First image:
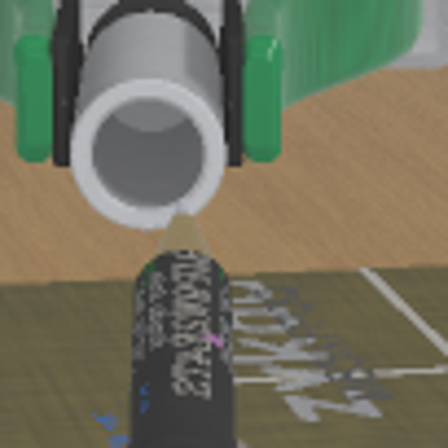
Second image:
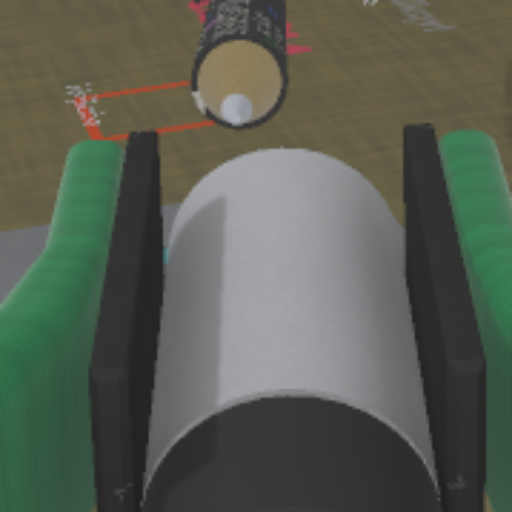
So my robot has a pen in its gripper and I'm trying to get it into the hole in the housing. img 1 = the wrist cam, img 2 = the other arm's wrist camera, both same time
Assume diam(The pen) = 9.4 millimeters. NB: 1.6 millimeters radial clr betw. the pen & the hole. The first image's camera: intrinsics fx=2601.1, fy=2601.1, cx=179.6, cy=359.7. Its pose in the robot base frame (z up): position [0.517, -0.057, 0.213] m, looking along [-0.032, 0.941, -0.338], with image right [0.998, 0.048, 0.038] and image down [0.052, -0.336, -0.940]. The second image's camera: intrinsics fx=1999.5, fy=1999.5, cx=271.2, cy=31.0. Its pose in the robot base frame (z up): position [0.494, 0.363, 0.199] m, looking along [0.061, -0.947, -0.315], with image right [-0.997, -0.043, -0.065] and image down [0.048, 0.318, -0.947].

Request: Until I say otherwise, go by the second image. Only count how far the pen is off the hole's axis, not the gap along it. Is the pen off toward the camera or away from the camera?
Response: toward the camera
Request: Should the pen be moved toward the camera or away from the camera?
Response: away from the camera
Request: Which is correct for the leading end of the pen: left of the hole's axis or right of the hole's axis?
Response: Left
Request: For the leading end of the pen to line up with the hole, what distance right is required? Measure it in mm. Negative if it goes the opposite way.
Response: 4.0
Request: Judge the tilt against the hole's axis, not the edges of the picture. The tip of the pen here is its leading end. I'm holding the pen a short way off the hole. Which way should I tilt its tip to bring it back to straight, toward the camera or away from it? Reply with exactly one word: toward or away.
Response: away
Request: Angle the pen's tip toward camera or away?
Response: away
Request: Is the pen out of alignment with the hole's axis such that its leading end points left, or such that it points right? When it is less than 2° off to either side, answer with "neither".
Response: neither
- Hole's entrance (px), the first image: (147, 156)
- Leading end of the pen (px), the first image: (183, 203)
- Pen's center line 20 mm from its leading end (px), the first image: (182, 296)
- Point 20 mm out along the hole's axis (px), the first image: (145, 205)
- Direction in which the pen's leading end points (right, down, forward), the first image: [0.00, -0.50, 0.87]
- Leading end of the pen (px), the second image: (235, 119)
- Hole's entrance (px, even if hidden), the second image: (284, 253)
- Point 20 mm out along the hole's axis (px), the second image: (281, 153)
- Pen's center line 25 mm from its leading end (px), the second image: (240, 72)
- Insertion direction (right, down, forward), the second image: [0.01, 0.32, -0.95]
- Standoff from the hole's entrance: 24.5 mm
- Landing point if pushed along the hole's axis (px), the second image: (231, 237)
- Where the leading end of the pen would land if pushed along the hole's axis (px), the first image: (182, 143)
